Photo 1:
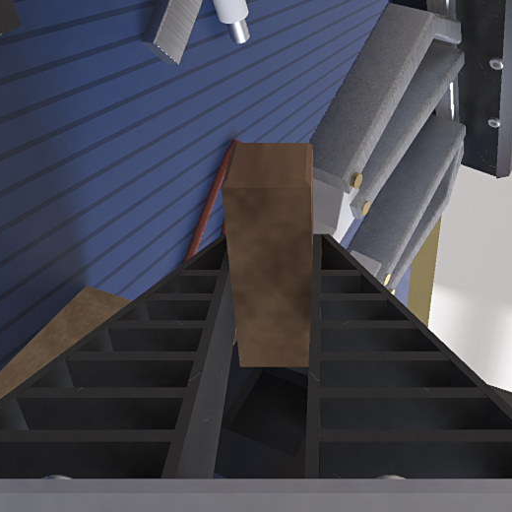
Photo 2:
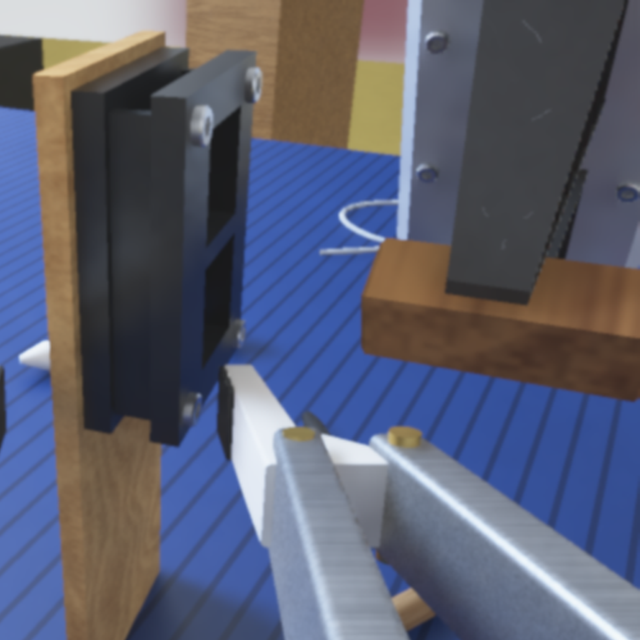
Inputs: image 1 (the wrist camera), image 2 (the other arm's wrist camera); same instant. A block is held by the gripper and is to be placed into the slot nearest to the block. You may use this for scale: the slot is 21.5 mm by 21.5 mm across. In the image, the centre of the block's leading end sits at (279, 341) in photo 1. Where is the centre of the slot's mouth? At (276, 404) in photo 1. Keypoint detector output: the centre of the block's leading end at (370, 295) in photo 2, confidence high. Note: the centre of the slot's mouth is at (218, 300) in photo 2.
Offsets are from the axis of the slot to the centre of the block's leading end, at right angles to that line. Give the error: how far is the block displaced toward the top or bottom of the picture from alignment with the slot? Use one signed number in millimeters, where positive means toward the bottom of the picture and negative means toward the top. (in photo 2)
-4.9 mm
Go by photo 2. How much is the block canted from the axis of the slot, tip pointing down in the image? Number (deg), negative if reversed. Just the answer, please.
-1
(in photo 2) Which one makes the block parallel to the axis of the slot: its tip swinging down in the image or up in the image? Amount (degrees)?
1° down
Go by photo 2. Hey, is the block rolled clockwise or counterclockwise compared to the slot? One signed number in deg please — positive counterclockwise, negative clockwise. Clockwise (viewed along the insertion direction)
23
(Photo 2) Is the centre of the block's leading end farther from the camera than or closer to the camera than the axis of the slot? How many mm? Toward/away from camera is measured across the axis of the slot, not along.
0.7 mm closer
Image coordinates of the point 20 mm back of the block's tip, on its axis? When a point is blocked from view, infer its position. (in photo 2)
(482, 312)
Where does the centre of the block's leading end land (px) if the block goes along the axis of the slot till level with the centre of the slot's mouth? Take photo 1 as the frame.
(290, 414)
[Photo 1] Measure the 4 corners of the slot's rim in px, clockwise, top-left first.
(259, 358), (330, 383), (295, 457), (219, 426)
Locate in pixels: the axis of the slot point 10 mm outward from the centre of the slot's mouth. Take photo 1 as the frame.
(272, 380)
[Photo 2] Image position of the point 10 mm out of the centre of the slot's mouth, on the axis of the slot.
(267, 307)
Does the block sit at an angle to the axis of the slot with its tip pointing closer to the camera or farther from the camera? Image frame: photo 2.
Farther
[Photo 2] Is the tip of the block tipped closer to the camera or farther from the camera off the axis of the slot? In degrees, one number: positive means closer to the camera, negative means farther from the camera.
-5
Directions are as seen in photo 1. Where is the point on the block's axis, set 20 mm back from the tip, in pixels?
(275, 273)
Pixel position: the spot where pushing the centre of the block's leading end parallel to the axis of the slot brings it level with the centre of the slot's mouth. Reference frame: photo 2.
(221, 276)
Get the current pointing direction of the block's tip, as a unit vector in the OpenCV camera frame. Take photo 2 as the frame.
[-0.89, -0.20, 0.41]
